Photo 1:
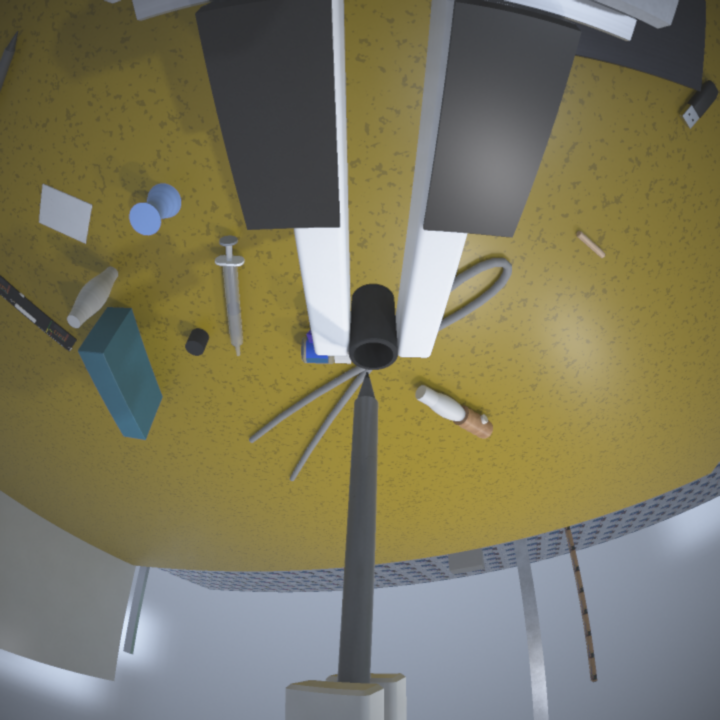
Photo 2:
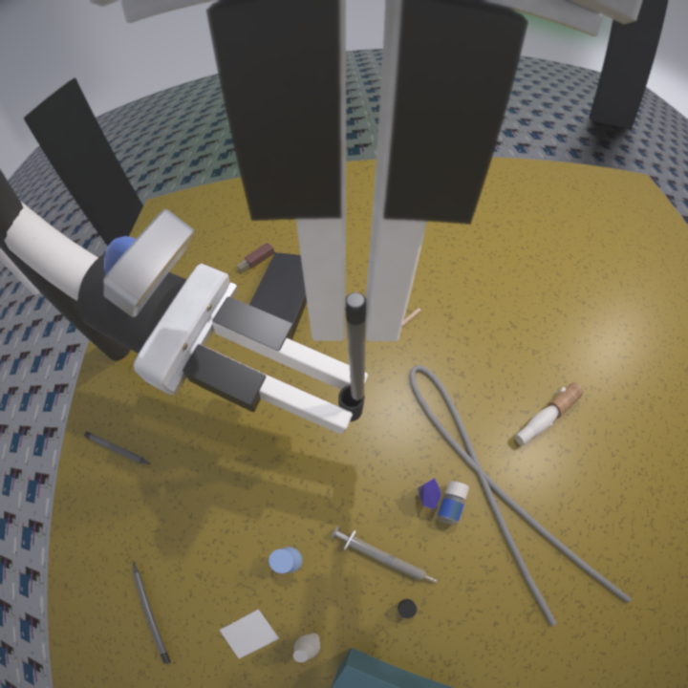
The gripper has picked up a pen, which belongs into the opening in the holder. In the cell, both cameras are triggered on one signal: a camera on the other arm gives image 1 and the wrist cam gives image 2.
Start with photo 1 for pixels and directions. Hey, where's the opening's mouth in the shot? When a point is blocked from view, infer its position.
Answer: [373, 355]
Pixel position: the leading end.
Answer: [367, 372]
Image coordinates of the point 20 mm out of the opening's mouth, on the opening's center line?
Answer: [373, 402]
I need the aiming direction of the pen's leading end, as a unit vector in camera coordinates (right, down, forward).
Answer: [0.05, -0.76, 0.65]
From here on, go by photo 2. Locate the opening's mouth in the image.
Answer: [351, 396]
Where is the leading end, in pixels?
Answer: [357, 400]
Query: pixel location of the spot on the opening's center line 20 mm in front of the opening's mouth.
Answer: [352, 386]
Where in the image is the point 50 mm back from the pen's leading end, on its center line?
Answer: [357, 370]
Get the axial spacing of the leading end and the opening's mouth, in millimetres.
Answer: 3.8 mm
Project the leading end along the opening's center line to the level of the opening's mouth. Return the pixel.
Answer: [357, 402]
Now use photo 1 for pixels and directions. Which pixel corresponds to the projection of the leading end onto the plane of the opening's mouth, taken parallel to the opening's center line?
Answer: [367, 364]
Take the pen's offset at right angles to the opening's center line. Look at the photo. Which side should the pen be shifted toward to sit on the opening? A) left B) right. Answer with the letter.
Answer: B
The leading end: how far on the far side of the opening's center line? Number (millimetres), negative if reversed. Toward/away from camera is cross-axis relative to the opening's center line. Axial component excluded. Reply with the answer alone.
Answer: 5.0
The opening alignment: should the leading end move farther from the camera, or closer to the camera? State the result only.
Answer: Closer
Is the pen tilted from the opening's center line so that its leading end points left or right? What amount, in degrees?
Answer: Right, 1°
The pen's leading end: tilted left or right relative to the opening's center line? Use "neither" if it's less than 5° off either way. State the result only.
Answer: neither
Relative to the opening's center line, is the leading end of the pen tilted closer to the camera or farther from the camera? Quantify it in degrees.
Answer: Farther, 2°
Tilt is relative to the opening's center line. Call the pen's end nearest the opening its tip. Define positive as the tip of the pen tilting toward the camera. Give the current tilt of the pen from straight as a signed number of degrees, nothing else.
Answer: -2
